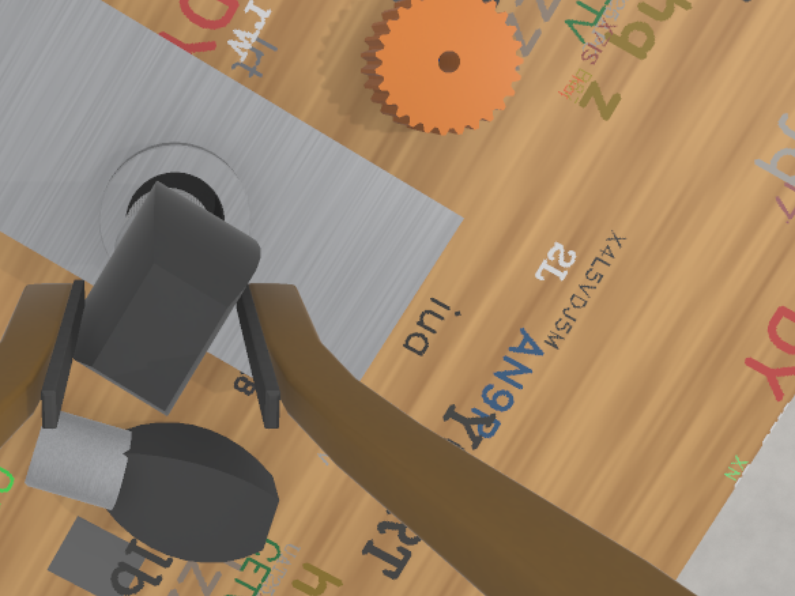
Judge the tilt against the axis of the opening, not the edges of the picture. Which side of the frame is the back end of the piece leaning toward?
Left
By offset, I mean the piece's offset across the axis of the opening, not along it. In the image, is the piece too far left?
Yes
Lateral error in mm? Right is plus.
-2 mm
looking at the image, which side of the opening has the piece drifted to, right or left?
left
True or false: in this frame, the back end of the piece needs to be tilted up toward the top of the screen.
False
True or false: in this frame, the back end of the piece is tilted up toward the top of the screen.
True
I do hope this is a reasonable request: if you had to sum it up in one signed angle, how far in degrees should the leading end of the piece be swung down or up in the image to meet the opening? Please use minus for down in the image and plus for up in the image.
+4°
